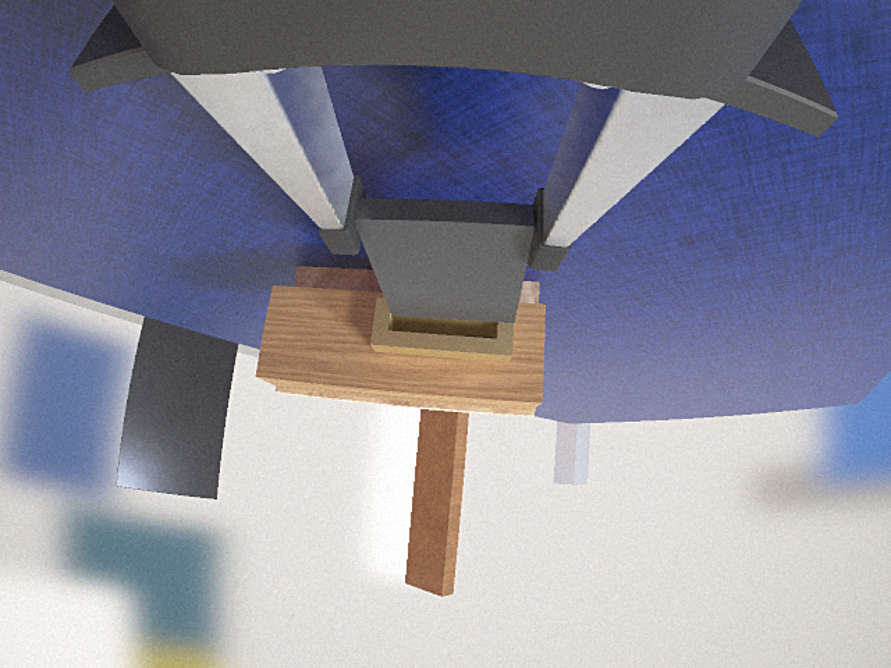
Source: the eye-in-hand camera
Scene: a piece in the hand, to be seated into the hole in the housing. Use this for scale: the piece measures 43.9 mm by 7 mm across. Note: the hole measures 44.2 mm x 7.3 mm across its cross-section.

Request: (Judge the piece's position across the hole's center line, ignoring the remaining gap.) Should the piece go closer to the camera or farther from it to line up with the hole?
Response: Farther

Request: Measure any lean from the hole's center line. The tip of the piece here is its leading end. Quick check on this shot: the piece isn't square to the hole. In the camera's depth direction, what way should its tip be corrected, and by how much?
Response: Away from the camera, 6°

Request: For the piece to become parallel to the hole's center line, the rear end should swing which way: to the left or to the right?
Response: right

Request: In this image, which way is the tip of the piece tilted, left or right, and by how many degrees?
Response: Right, 2 degrees

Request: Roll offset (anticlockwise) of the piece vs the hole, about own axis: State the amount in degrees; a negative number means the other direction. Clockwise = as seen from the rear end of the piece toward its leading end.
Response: 0
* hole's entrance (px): [443, 325]
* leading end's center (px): [453, 310]
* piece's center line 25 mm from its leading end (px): [450, 277]
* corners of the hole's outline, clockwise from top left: [390, 313], [498, 321], [497, 339], [387, 330]
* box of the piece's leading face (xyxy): [392, 298, 515, 323]
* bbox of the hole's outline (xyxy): [387, 313, 498, 339]
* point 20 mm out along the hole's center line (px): [441, 309]
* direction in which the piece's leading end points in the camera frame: [0.06, 0.37, 0.93]
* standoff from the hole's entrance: 21.4 mm
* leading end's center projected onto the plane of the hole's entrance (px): [453, 327]
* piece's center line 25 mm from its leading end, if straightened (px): [453, 284]
